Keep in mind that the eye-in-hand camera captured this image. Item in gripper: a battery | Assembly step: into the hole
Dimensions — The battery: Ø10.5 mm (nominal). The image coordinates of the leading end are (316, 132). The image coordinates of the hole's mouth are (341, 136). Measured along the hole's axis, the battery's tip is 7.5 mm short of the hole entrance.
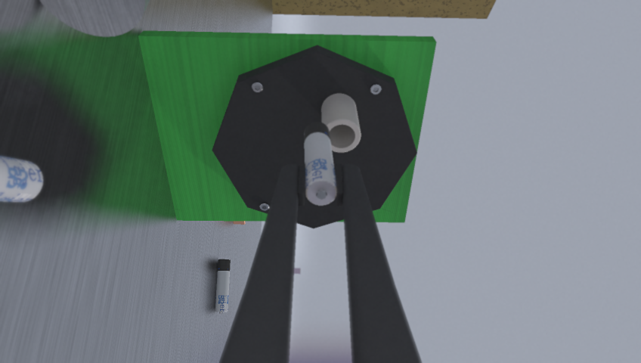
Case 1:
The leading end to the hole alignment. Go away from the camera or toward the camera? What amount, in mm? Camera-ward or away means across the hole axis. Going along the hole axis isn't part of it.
Away, 7.0 mm
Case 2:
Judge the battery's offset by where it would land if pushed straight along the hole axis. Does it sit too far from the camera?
No.
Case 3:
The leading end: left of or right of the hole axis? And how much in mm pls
Left, 10.4 mm
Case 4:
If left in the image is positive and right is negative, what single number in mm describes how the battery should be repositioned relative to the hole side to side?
-10.4 mm
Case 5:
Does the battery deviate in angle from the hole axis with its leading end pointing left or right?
Left
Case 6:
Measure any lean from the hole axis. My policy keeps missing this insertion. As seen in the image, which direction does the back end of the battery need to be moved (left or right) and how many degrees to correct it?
Left, 2 degrees
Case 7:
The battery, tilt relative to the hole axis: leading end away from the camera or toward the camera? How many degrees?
Away, 3°
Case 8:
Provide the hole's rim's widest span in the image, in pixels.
27 px
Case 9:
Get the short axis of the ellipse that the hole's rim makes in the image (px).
23 px
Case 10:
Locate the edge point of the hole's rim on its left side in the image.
(328, 137)
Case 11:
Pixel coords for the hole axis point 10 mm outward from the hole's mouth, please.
(342, 148)
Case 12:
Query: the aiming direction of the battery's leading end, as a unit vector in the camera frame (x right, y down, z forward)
[-0.04, -0.55, 0.84]
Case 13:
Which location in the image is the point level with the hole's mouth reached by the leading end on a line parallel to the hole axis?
(316, 123)
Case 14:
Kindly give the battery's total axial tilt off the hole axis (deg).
3°
